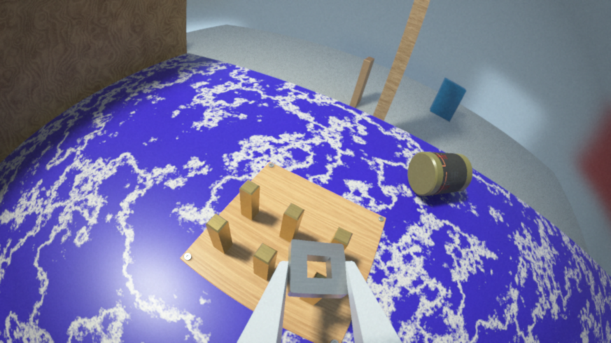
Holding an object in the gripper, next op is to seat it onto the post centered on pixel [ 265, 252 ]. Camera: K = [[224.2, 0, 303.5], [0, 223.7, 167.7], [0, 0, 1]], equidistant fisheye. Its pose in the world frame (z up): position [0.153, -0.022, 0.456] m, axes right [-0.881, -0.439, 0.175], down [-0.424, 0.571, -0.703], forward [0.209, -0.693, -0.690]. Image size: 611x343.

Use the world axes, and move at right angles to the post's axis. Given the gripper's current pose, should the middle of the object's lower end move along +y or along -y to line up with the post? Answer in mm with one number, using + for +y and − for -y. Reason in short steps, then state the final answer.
Move right ≈ -30.0 mm, along [-0.98, -0.21, 0.00]
Move to the far side ≈ 12.2 mm, along [0.21, -0.98, 0.00]
y: -30.0 × -0.21 + 12.2 × -0.98 = -5.7 mm
Answer: -5.7
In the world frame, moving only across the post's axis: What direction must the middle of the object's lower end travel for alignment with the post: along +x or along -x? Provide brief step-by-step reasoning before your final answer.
Move right ≈ -30.0 mm, along [-0.98, -0.21, 0.00]
Move to the far side ≈ 12.2 mm, along [0.21, -0.98, 0.00]
x: -30.0 × -0.98 + 12.2 × 0.21 = 32.0 mm
Answer: +x
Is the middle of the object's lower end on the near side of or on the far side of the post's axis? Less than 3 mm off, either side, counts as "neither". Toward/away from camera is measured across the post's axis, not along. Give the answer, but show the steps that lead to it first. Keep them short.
Lower end at [314, 272], post at [265, 252]
Gap along the axis ≈ 24.2 mm
Pushed straight on, it lands at [306, 284]
Its miss has a component of 17.9 px to the near side
Scale that way ≈ 1.47 px/mm
Offset = 17.9 / 1.47 = 12.2 mm
Answer: near side
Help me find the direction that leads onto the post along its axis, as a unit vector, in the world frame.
[0.00, 0.00, -1.00]
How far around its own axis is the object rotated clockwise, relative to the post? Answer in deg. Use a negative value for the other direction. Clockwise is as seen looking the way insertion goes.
-27
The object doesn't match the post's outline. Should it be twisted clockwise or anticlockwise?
clockwise
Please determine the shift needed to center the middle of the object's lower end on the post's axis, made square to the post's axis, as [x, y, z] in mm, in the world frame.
[31.9, -5.5, 0.0]
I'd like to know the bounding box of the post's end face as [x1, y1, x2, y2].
[255, 243, 275, 262]
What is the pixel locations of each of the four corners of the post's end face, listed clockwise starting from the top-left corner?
[263, 243], [275, 250], [268, 262], [255, 254]
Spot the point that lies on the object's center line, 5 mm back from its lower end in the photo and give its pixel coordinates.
[317, 268]
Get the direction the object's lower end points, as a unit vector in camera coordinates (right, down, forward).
[-0.24, 0.72, 0.65]
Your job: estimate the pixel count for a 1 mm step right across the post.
1.6
